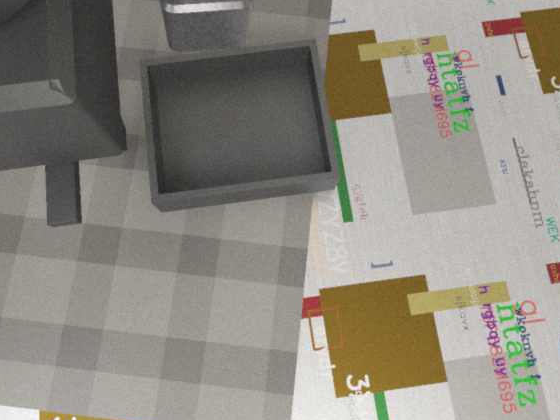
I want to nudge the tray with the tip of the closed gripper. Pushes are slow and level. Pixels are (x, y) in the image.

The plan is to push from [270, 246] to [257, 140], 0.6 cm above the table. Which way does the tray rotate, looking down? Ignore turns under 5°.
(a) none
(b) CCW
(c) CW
b
